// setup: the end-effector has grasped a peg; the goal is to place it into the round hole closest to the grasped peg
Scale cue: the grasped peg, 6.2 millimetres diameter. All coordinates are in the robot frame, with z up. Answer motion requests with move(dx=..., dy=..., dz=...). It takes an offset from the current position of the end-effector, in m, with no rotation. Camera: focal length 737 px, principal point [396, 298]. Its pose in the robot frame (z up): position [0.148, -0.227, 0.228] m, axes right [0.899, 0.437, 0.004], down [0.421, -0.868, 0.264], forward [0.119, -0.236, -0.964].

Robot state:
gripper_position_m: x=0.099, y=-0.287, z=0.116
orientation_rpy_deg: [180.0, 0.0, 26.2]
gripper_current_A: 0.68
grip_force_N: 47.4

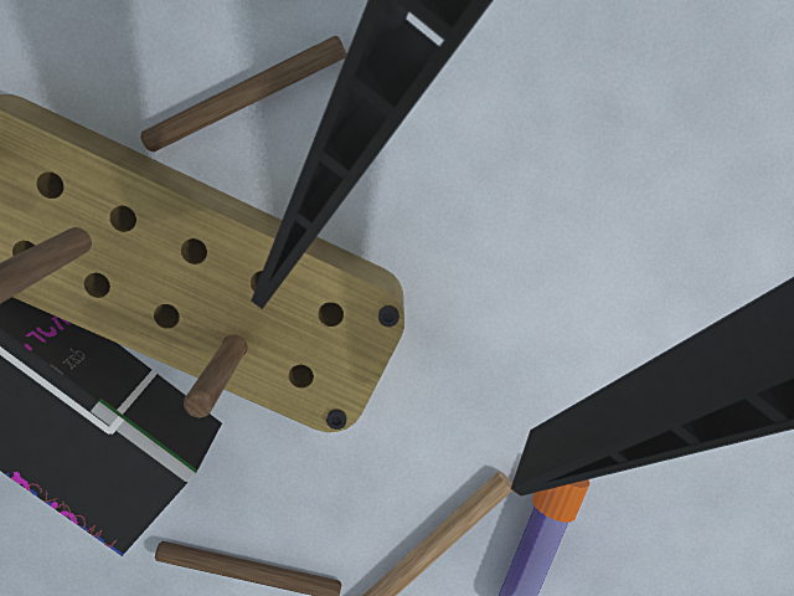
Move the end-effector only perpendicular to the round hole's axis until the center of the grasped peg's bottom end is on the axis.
move(dx=0.001, dy=0.002, dz=0.000)
